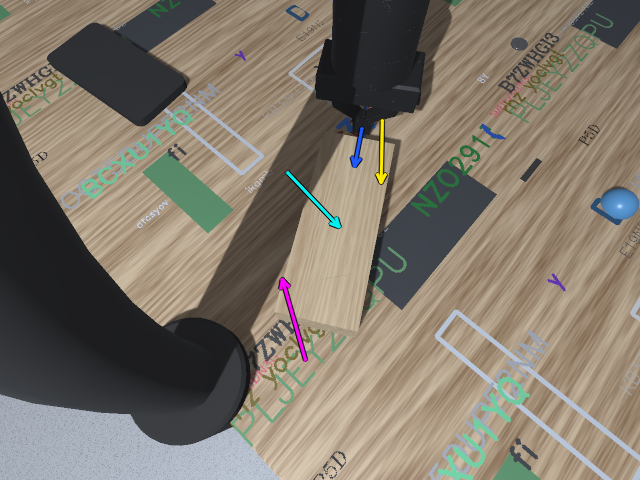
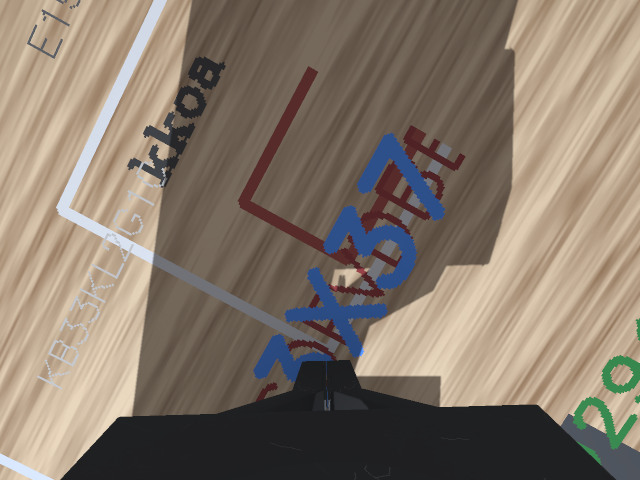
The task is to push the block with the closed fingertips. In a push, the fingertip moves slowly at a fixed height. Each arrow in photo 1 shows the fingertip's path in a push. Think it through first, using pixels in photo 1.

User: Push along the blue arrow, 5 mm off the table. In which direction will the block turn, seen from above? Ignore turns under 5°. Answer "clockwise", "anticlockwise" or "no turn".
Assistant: Center of mass: [338, 229]
Path: [361, 128] to [354, 166]
Looking along the push, its line passes 3 mm left of the center of mass.
That leaves almost no lever to turn it.
Answer: no turn
